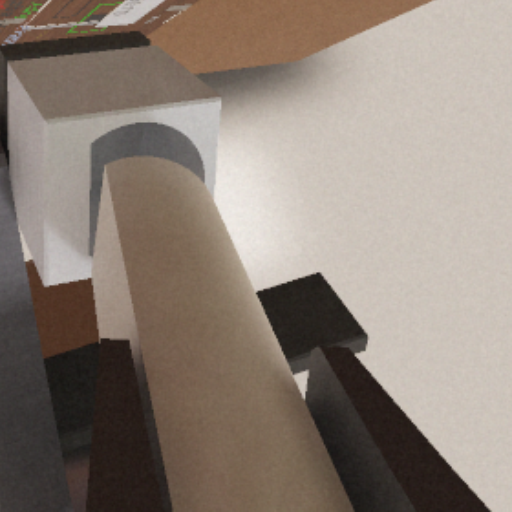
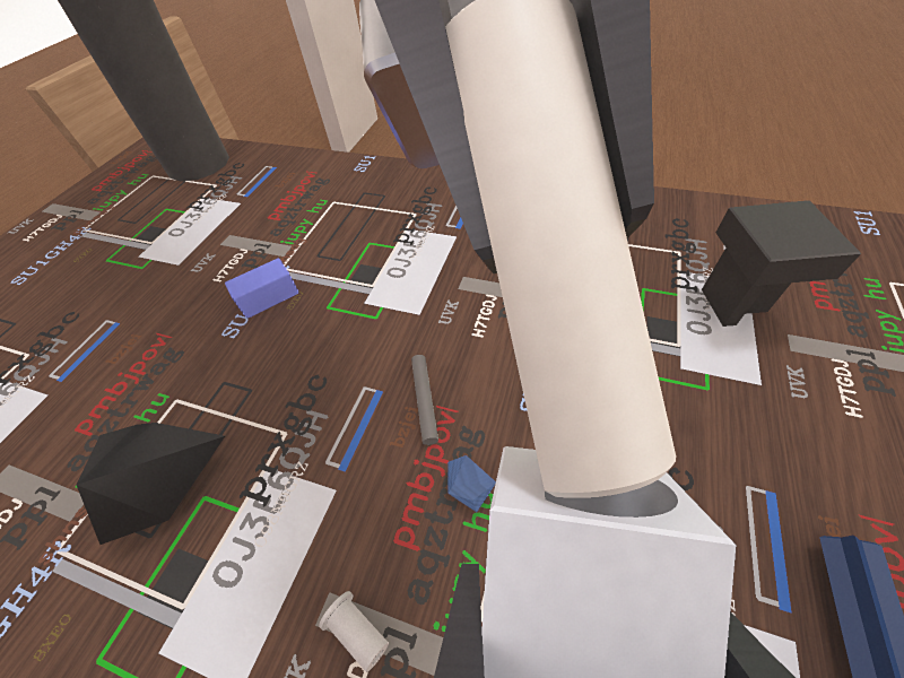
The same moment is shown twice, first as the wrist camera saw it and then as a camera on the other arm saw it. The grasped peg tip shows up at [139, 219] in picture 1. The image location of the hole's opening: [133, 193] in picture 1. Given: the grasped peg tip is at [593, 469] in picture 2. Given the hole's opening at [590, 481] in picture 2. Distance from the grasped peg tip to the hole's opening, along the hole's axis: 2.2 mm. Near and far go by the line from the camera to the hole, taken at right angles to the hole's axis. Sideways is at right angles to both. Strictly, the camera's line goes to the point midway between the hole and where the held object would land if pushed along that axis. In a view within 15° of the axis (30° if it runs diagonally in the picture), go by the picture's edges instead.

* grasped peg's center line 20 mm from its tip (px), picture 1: [172, 347]
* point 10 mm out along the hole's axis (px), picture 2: [595, 403]
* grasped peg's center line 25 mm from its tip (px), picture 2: [549, 270]
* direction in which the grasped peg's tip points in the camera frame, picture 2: [0.21, 0.98, -0.03]
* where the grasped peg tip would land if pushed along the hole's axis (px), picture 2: [591, 487]
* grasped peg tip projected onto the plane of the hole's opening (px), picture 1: [132, 209]

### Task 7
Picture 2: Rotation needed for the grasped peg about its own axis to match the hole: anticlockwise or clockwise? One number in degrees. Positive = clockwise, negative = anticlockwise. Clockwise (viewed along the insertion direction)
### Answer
-5

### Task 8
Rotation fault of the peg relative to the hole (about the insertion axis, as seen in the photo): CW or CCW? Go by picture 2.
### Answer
CW

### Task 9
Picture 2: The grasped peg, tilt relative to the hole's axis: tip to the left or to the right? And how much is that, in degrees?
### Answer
right, 16°

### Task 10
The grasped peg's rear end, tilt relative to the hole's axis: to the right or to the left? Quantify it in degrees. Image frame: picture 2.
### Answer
left, 16°

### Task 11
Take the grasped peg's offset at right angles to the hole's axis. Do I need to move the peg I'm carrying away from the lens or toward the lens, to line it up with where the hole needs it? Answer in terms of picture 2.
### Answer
I need to move it away from the lens.

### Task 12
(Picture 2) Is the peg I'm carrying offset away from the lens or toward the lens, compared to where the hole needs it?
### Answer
It's offset toward the lens.
